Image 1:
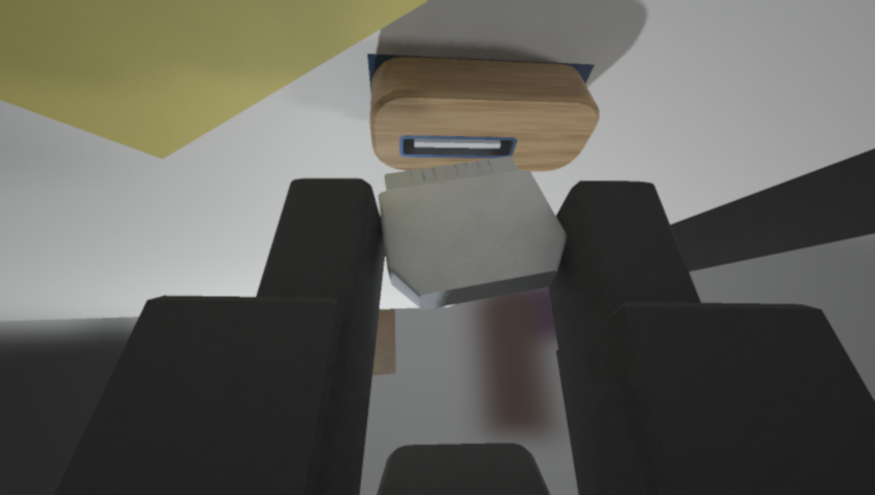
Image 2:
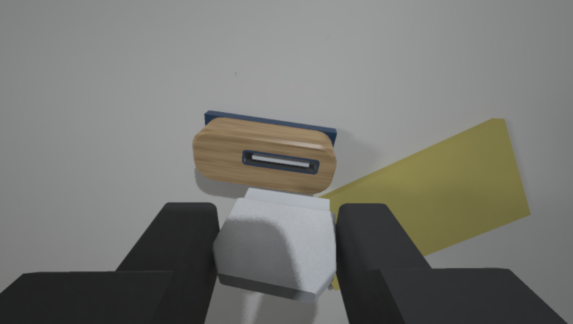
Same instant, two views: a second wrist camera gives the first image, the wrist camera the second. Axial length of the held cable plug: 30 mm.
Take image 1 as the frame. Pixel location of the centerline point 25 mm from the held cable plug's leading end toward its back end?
(480, 266)

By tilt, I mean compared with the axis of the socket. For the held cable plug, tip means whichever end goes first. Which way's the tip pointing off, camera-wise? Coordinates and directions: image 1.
Away from the camera.

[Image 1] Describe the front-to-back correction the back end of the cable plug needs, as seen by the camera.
Leaning away from the camera

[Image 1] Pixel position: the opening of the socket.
(458, 147)

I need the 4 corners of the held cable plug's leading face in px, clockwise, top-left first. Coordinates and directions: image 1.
(383, 173), (511, 155), (508, 172), (386, 190)

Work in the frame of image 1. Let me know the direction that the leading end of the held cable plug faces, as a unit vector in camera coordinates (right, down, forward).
[-0.20, -0.78, 0.59]

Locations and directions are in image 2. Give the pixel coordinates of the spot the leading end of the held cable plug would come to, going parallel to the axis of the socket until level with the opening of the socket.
(290, 174)

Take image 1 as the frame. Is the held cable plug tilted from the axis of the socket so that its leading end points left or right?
left

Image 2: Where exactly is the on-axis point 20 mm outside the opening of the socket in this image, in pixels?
(274, 195)

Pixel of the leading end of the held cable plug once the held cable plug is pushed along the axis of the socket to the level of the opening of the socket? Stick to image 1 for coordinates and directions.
(443, 130)

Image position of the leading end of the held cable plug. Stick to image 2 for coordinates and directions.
(288, 197)

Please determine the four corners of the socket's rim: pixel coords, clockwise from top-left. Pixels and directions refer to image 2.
(244, 151), (317, 162), (315, 172), (244, 162)

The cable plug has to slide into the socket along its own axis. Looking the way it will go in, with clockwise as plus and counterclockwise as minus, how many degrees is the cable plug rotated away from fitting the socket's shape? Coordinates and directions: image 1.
-5°

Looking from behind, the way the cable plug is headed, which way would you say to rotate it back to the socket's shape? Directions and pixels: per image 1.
Clockwise.

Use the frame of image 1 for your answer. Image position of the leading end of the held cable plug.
(448, 172)

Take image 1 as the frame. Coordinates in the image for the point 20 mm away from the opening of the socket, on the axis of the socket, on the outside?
(468, 207)

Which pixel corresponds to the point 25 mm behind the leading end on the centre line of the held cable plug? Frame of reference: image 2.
(270, 267)

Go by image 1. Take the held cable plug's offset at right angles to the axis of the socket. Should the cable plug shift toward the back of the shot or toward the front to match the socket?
Toward the back

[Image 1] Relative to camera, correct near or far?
Far

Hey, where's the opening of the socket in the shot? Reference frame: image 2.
(280, 162)
